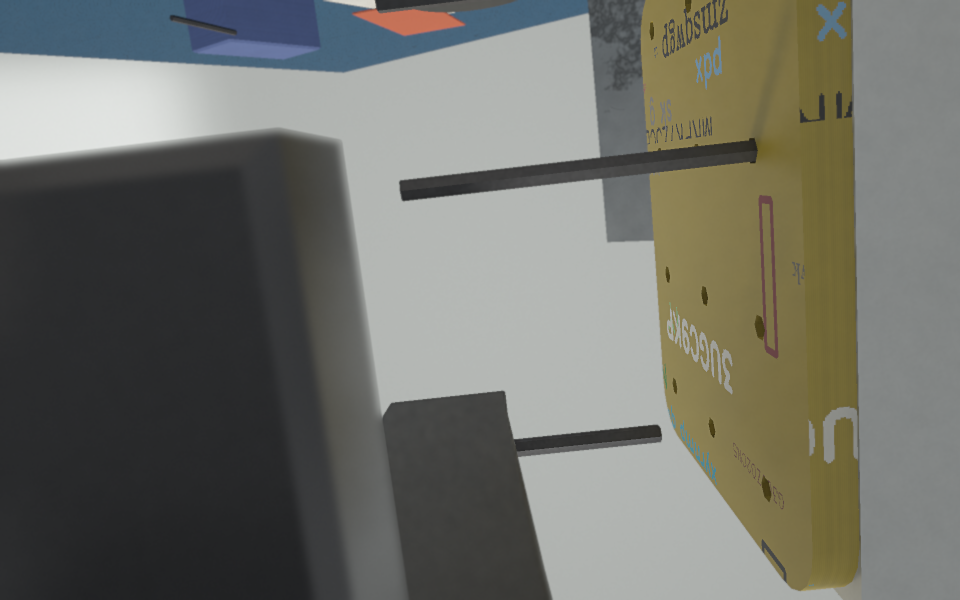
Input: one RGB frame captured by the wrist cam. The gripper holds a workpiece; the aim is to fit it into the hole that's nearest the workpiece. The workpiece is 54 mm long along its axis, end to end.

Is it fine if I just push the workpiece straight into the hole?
Yes. It's lined up and straight, so push it straight in.
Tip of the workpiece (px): x=660, y=433
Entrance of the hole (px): x=711, y=427
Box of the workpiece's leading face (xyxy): [658, 424, 662, 441]
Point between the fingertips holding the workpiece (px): x=453, y=449
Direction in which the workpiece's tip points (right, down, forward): [0.99, -0.11, -0.03]
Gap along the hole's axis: 9.9 mm
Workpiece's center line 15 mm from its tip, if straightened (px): x=582, y=441
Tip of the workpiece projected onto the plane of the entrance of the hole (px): x=711, y=427
